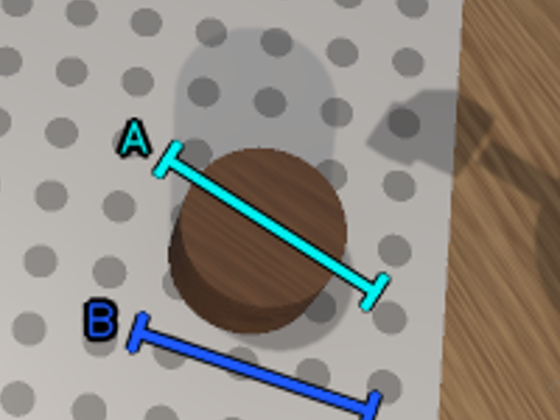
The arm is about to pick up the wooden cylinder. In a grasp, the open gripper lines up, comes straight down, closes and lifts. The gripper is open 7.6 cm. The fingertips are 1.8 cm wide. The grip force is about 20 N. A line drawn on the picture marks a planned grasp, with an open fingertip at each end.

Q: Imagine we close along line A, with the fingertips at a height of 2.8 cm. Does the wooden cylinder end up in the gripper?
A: Yes
